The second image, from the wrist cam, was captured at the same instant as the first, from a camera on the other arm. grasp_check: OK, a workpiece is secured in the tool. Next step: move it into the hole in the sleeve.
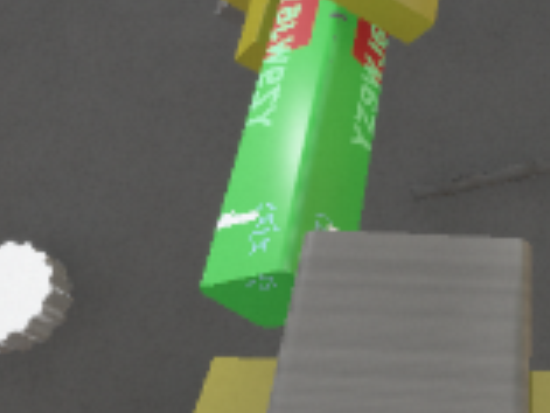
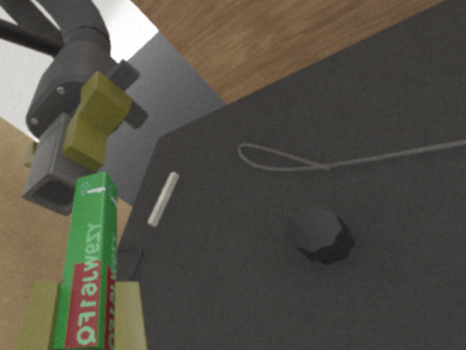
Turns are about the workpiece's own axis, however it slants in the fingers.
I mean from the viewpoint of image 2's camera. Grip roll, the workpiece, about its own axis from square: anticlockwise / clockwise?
Anticlockwise
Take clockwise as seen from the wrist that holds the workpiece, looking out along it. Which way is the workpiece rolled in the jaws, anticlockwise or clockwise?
Anticlockwise
